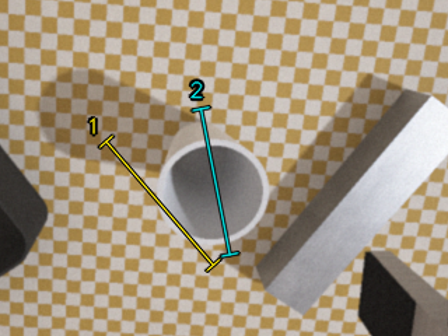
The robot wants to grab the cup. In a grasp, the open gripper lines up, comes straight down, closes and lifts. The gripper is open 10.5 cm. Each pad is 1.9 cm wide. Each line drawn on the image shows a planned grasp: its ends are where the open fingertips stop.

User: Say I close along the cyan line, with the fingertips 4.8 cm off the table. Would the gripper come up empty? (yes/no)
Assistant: no
